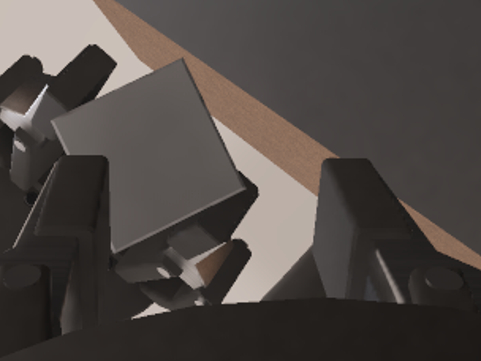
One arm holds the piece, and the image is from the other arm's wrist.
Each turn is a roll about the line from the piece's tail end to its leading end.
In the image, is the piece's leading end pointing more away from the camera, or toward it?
Toward

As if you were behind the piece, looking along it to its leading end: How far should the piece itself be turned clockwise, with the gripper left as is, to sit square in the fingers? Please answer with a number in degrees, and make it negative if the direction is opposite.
23

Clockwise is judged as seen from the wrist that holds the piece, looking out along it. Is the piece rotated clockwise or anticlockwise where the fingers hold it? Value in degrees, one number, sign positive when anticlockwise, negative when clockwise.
23

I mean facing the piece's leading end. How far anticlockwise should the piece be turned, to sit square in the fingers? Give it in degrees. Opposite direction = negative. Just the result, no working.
23

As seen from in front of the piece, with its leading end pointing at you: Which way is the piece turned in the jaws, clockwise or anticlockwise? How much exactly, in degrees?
23° clockwise
